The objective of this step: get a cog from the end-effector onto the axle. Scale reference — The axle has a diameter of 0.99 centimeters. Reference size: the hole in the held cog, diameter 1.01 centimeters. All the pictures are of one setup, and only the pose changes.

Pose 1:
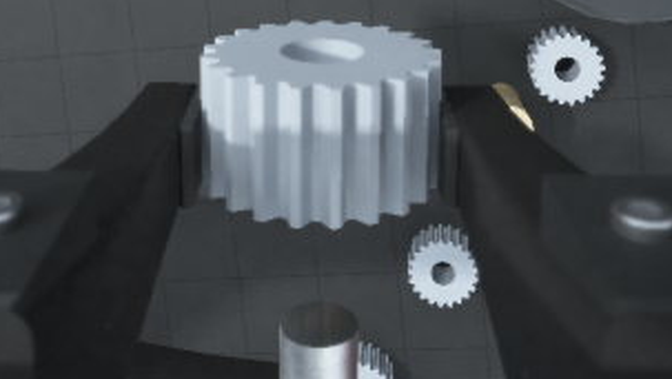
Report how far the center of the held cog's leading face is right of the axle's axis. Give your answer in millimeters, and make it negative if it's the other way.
0.0

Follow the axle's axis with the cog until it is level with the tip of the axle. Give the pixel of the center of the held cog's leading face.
(319, 323)

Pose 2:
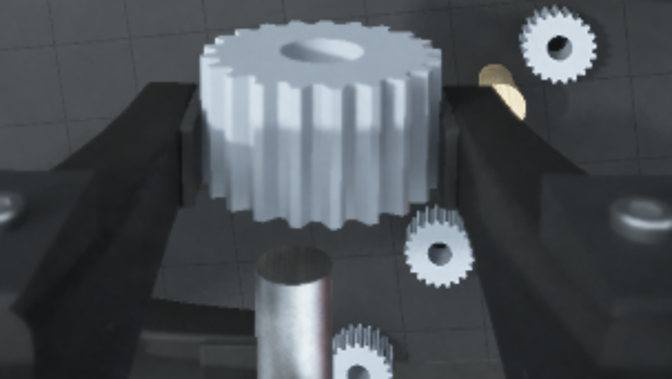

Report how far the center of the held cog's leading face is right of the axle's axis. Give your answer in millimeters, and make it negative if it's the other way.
3.4

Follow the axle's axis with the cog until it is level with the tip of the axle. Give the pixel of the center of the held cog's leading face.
(321, 276)
